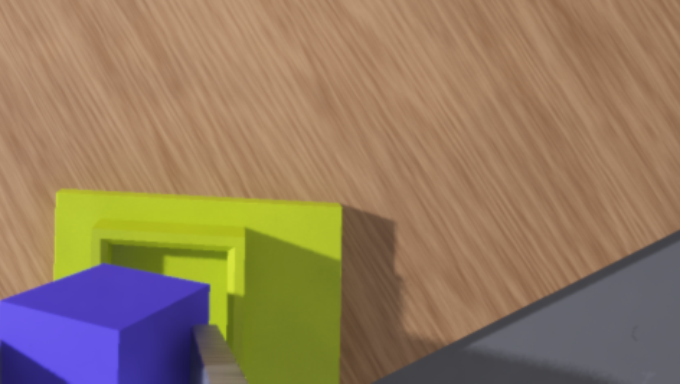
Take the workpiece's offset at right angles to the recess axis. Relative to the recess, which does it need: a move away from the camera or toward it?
toward
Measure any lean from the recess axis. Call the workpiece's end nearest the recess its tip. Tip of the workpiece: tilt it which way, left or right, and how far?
23° to the left
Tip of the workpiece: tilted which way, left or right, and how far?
23° to the right
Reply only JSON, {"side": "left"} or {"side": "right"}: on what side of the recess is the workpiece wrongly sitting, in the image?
{"side": "left"}
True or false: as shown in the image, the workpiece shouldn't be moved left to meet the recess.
True
